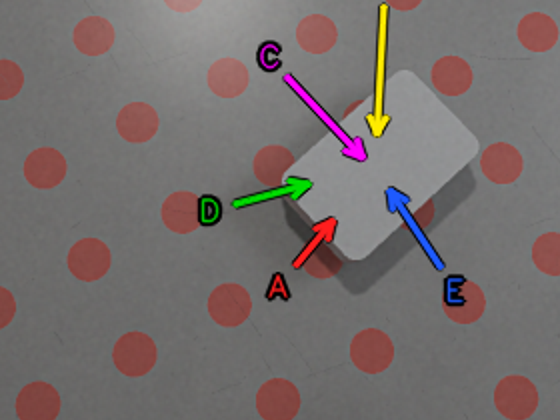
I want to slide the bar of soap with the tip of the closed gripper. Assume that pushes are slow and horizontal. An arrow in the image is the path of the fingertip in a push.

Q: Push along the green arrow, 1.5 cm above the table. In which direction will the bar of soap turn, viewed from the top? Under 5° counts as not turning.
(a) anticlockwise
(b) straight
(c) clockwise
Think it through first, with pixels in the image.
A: The push goes from (235, 204) to (307, 184).
In the image, it goes mostly right.
The center of mass is at (376, 168).
The push's line passes through the center of mass.
Pushing right, through the center of mass, slides it with almost no turn.
Answer: b
